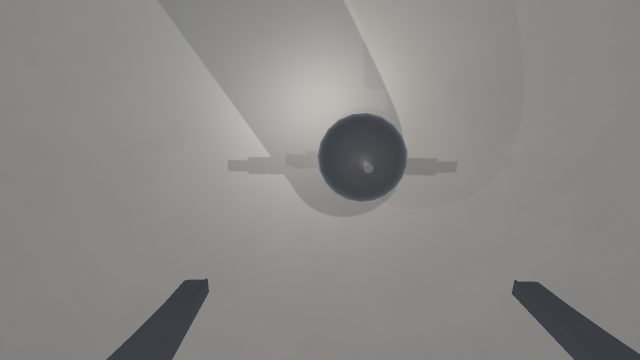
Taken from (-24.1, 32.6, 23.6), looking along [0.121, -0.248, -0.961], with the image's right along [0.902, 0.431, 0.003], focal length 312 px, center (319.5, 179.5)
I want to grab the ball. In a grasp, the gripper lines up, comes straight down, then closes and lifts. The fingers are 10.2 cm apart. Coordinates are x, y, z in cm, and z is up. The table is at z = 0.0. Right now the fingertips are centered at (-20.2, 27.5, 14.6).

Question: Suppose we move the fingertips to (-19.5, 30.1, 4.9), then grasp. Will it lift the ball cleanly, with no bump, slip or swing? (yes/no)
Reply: no

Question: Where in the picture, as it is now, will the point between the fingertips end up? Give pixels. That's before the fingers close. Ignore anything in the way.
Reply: (369, 162)

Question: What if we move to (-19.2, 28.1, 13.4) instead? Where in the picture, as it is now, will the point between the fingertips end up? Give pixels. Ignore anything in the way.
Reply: (385, 264)

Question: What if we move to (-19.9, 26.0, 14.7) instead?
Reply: (348, 327)
